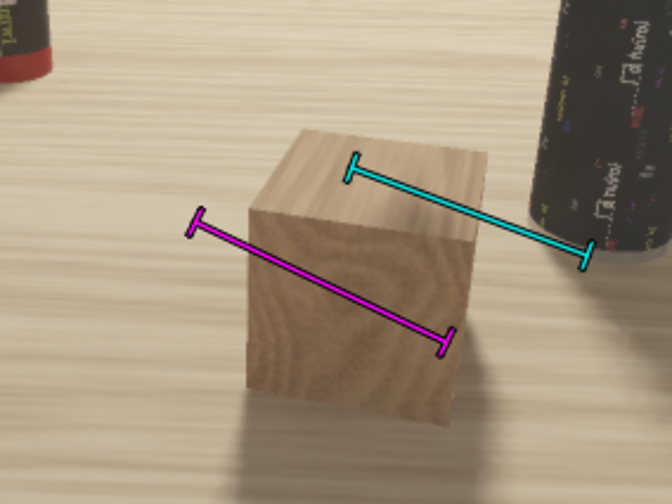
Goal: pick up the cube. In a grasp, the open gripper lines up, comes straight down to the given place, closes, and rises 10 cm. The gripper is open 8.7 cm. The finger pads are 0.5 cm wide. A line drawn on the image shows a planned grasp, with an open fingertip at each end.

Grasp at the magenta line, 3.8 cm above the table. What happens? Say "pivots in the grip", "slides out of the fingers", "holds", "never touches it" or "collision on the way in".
slides out of the fingers
